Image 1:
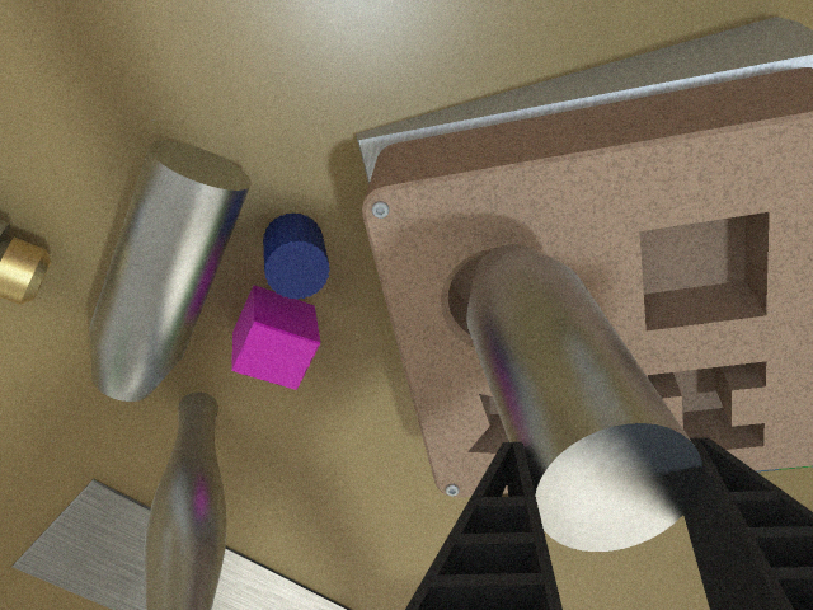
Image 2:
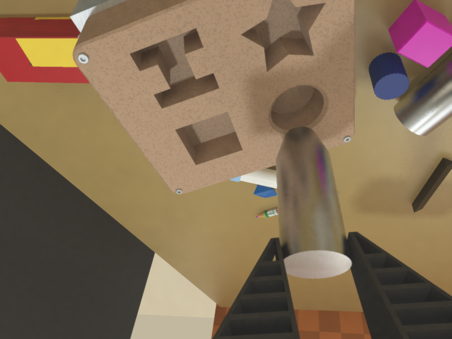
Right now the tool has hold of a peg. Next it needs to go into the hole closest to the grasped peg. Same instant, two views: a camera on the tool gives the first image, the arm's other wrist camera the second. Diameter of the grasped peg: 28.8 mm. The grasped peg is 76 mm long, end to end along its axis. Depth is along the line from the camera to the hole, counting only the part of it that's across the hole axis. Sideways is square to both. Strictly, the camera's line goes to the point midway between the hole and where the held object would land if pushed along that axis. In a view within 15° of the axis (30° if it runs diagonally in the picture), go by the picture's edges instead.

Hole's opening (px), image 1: (503, 302)
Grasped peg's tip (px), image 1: (509, 276)
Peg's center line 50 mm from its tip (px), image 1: (570, 395)
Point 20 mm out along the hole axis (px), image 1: (505, 345)
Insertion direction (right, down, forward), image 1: [0.09, -0.52, 0.85]
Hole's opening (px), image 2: (298, 111)
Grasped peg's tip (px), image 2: (299, 138)
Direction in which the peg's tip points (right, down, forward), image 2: [0.06, -0.77, 0.63]
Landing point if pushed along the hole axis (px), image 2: (295, 129)
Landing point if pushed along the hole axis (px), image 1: (508, 261)
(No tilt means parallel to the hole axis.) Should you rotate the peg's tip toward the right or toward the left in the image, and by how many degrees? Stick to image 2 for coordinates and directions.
Toward the left, 11°
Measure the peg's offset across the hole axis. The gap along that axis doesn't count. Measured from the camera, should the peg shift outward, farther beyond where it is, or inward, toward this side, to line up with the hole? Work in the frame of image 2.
Inward
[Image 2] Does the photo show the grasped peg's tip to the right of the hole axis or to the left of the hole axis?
Left
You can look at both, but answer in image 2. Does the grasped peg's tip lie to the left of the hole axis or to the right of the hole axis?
Left
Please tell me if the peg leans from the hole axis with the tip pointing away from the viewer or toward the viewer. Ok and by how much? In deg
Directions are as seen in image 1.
Away, 1 degree
